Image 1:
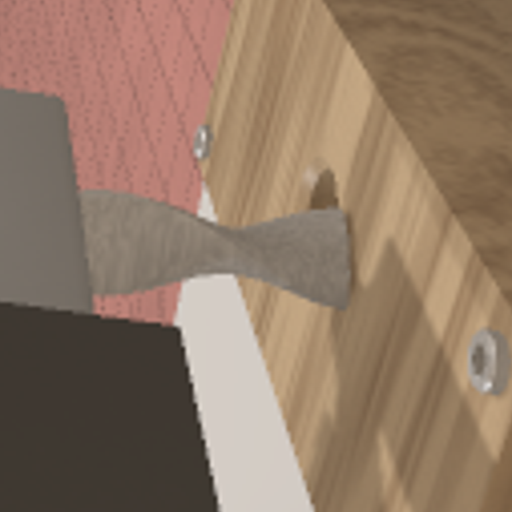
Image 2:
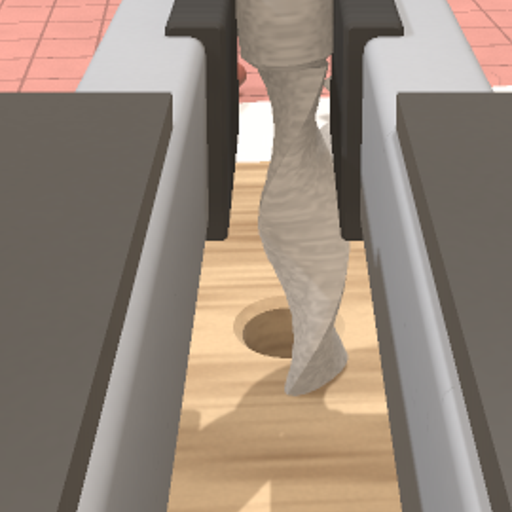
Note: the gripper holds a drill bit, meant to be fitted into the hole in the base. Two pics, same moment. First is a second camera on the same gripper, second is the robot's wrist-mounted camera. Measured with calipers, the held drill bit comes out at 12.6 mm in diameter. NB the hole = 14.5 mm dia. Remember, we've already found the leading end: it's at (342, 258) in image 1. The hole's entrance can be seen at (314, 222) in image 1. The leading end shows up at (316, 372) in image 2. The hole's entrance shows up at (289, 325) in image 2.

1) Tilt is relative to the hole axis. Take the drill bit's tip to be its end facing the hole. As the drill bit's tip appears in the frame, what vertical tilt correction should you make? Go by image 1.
Tip tilted down
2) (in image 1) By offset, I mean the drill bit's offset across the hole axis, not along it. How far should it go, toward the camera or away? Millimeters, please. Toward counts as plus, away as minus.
-12.9 mm
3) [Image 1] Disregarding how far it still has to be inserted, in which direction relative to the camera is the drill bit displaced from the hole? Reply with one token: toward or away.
toward
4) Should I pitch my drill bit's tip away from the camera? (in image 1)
Yes.
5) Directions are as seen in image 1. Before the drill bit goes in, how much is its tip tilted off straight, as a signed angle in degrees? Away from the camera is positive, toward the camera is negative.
-3°
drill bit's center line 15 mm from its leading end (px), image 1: (220, 250)
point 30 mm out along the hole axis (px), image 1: (89, 190)
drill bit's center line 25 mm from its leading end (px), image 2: (302, 214)
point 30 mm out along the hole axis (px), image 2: (289, 146)
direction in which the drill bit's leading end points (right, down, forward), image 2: [0.08, 0.96, 0.28]
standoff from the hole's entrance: 0.6 mm
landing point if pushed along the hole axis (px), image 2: (316, 375)
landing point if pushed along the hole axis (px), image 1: (346, 259)
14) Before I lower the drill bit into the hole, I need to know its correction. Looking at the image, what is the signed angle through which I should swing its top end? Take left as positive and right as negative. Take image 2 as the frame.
-5°
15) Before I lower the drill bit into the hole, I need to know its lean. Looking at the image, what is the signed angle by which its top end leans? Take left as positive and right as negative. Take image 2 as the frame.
5°
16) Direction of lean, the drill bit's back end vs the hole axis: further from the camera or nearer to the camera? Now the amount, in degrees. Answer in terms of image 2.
0°
